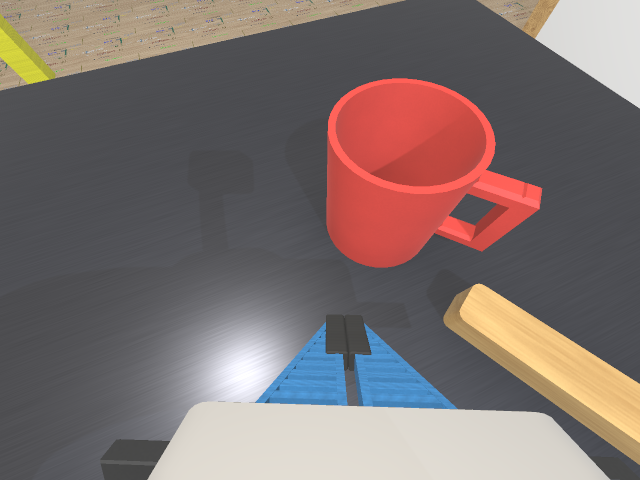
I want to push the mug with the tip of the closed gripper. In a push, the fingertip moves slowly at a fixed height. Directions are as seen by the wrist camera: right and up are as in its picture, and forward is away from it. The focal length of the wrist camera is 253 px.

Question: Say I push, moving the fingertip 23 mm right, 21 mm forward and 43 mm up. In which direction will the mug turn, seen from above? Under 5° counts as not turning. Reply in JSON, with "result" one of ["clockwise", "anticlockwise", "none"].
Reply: {"result": "none"}

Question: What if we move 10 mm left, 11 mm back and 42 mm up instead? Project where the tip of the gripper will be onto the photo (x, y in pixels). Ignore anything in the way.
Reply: (325, 242)
